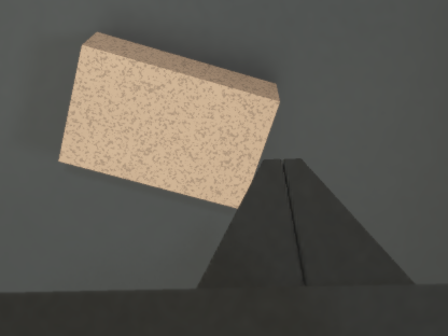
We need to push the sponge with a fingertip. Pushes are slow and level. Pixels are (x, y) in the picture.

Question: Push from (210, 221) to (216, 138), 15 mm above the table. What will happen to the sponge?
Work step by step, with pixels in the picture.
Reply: In the picture, it goes mostly up.
The center of mass is at (170, 121).
The push's line passes right of the center of mass.
Pushing up, right of the center of mass, turns it counterclockwise.
Answer: It slides, and turns counterclockwise by about 25° (seen from above).
